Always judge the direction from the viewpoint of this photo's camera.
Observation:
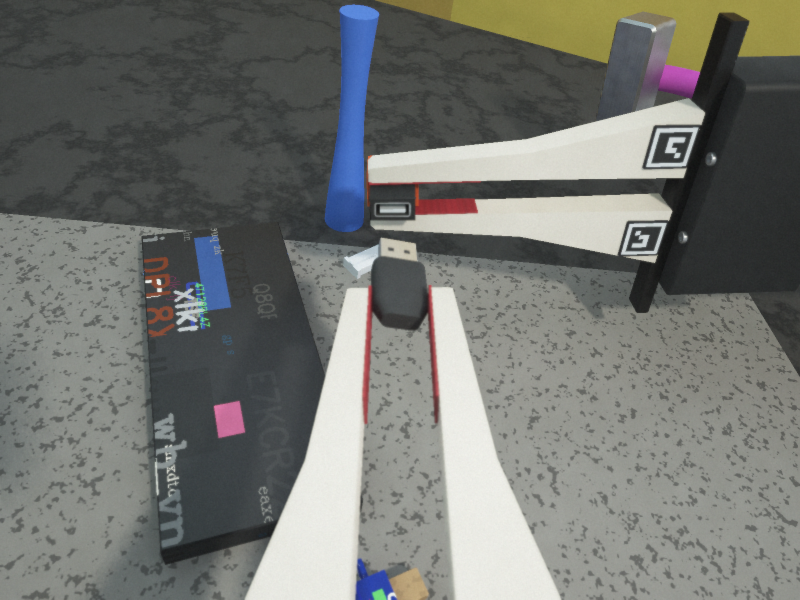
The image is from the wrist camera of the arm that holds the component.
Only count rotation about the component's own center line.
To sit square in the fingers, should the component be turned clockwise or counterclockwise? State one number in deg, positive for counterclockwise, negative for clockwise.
14
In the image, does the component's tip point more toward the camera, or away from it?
Away
